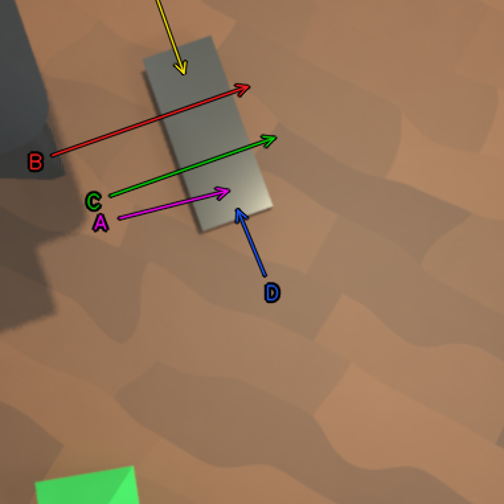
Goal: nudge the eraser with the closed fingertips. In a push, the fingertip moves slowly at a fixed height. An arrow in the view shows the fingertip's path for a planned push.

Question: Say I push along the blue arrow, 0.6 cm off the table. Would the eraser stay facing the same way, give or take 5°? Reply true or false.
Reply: true
